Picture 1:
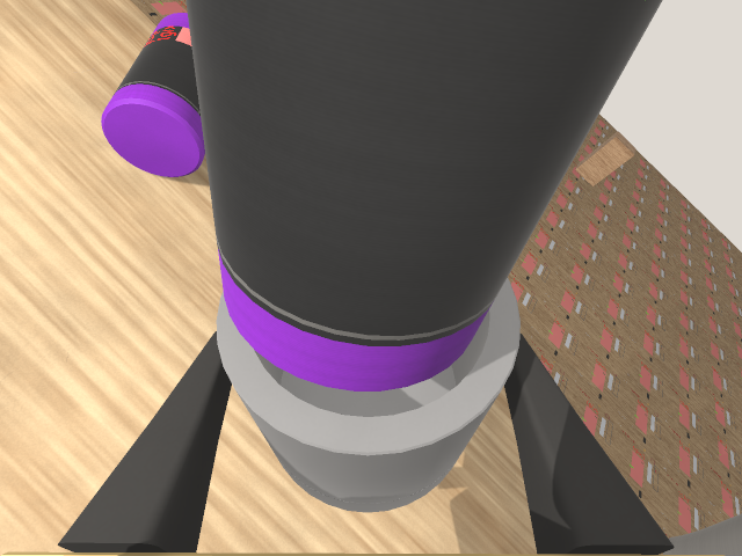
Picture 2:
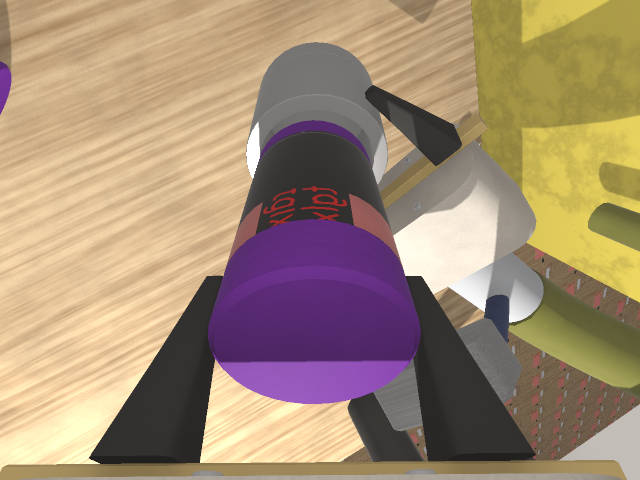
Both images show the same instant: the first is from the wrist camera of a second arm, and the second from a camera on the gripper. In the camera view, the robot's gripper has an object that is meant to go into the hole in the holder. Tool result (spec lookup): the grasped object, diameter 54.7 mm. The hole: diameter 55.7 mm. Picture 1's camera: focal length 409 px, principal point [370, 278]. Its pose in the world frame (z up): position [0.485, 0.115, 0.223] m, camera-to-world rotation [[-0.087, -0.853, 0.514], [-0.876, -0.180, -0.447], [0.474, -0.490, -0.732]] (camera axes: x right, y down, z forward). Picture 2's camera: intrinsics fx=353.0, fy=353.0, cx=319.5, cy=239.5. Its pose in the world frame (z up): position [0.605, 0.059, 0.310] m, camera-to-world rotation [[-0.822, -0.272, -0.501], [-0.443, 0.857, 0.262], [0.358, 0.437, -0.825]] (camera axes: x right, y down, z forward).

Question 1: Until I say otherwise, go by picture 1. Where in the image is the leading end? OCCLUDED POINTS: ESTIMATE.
[355, 284]
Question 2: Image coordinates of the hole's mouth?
[368, 298]
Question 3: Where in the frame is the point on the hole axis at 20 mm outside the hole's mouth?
[369, 238]
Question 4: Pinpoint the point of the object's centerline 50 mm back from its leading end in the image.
[405, 30]
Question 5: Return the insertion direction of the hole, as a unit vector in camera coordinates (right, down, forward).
[-0.01, 0.62, 0.78]
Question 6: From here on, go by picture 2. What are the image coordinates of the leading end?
[314, 175]
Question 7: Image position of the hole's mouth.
[317, 163]
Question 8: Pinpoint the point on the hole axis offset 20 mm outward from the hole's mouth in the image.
[317, 189]
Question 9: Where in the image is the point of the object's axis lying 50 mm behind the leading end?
[314, 235]
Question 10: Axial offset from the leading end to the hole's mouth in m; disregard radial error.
0.006 m
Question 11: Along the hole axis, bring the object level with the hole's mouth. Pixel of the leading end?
[314, 167]
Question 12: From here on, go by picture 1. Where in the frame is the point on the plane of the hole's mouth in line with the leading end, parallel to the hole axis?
[355, 300]
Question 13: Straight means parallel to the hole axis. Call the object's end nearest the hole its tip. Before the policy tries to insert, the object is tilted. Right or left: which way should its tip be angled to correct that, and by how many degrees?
Right, 9 degrees
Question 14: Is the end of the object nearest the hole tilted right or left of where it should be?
left
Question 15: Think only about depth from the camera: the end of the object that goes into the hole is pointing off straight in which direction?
Toward the camera
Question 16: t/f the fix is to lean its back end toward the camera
true
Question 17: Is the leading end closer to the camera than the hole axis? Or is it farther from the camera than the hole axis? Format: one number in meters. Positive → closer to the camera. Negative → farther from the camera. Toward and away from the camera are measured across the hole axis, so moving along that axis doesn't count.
+0.001
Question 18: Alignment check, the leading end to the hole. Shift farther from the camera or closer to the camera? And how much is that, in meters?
farther, 0.001 m
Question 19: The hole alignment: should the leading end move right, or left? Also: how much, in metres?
right, 0.003 m
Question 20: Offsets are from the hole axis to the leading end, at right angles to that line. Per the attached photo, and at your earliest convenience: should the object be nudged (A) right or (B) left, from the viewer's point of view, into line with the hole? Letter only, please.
A
